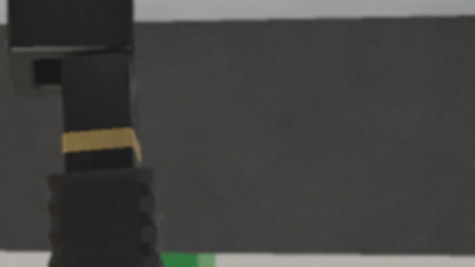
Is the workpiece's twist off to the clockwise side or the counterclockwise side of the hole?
counterclockwise
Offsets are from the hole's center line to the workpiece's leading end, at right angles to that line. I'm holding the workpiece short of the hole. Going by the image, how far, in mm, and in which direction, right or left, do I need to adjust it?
3.5 mm, left
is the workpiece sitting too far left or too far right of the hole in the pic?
too far right
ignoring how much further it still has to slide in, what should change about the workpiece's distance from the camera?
make it farther
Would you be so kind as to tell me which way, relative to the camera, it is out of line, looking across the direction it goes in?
Toward the camera
